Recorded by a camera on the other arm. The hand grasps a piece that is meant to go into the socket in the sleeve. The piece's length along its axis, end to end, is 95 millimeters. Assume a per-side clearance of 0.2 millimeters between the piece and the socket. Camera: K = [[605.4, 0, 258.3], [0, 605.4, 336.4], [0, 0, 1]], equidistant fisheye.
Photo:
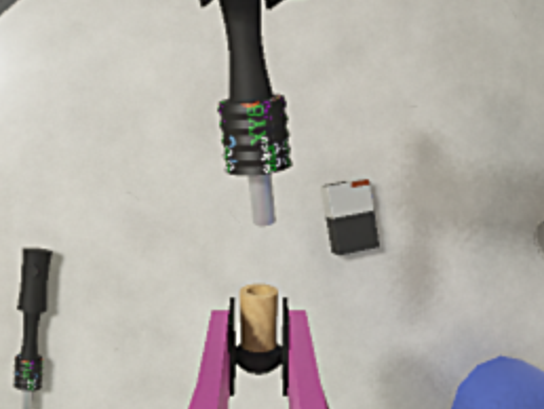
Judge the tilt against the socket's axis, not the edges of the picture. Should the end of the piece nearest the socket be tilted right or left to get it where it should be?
left
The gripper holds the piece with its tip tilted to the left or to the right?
The tip is tilted to the right.
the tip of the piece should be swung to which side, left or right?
left
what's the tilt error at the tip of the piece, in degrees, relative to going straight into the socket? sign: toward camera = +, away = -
-4°
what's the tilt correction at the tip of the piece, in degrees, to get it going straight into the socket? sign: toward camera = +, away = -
+4°
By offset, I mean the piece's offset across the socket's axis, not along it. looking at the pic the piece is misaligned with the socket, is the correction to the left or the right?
to the left
